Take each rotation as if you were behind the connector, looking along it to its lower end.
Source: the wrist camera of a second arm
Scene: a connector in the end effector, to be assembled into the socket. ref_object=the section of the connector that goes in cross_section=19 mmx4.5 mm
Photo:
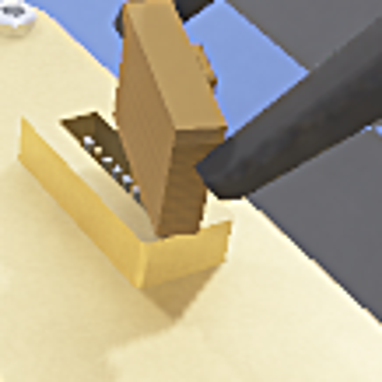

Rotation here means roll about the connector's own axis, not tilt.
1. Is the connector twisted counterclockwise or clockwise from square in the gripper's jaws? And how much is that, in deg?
Clockwise, 6°
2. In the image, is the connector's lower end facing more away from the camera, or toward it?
Away
